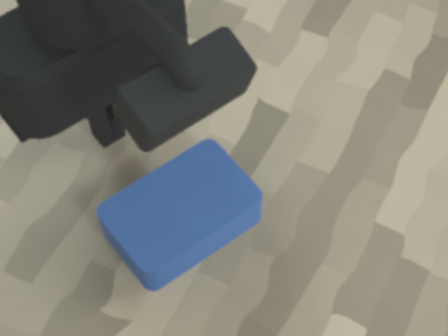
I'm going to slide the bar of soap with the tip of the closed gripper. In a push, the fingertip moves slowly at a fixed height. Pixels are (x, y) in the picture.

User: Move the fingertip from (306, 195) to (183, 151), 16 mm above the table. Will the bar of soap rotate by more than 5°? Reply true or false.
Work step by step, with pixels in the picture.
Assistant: In the picture, it goes mostly left.
The center of mass is at (181, 213).
The push's line passes above the center of mass.
Pushing left, above the center of mass, turns it counterclockwise.
Answer: true
